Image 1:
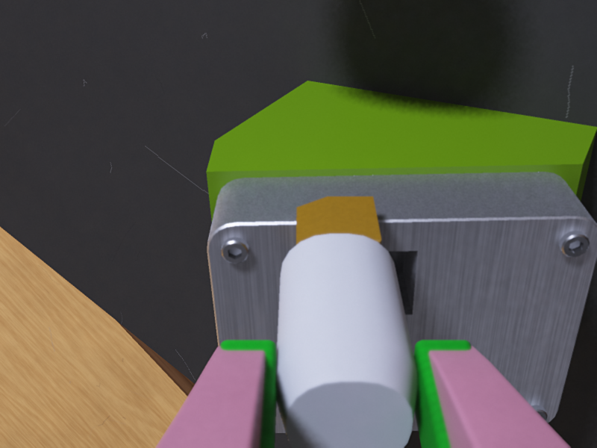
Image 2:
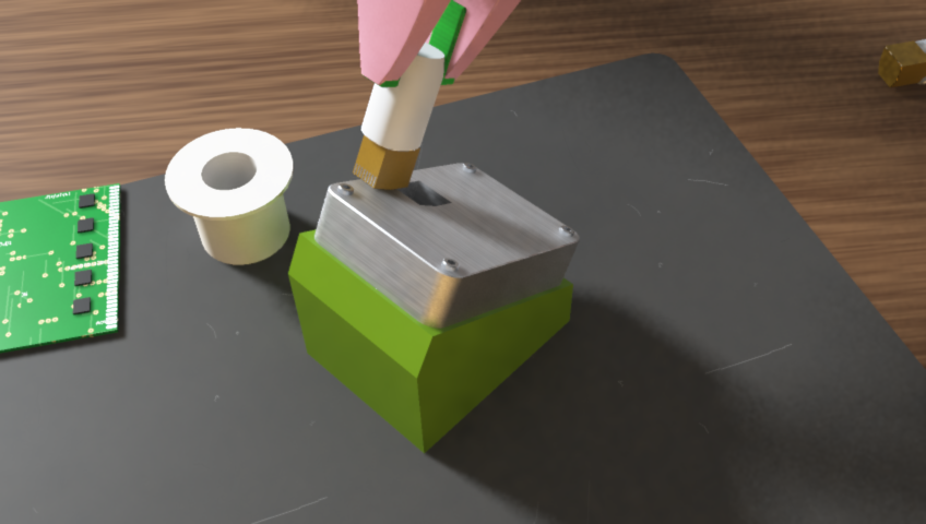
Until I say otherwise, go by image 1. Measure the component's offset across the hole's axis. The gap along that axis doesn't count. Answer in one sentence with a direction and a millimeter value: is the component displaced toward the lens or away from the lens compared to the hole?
It is displaced 14 mm toward the lens.

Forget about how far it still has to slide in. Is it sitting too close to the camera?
Yes

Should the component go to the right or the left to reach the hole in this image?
The right

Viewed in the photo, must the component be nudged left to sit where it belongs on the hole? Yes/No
No

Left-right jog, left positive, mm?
-7 mm
